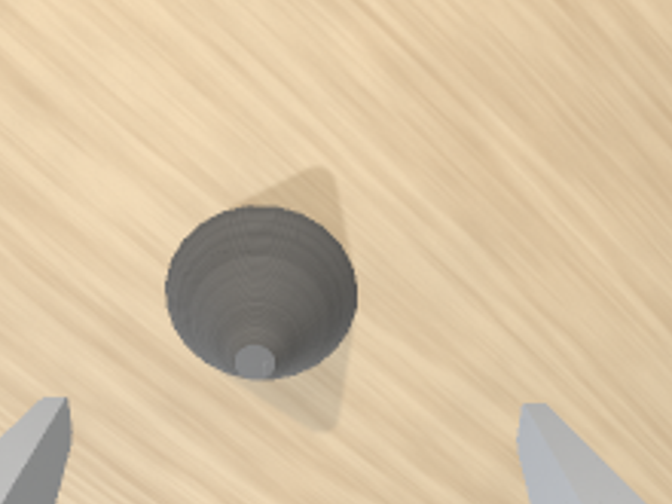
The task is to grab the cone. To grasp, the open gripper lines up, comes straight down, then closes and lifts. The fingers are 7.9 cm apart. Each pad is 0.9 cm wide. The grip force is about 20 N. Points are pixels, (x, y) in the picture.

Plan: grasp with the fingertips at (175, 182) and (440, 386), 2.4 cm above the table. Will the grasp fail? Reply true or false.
true
